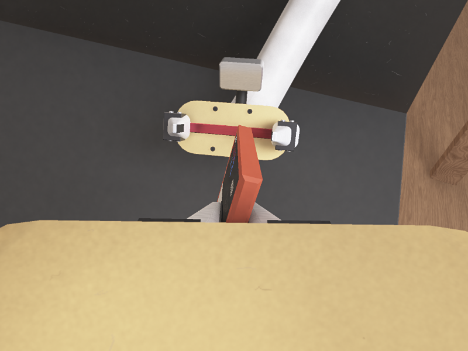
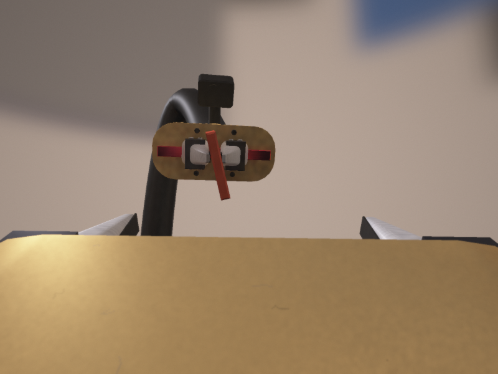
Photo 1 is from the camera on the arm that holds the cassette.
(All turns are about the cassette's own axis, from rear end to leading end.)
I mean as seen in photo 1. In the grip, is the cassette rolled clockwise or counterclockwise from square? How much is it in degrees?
Clockwise, 15°
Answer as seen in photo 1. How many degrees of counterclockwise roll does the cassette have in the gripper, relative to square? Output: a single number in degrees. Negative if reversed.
-15
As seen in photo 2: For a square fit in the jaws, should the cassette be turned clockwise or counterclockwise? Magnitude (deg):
Clockwise, 15°
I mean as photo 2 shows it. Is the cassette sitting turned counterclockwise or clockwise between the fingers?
Counterclockwise
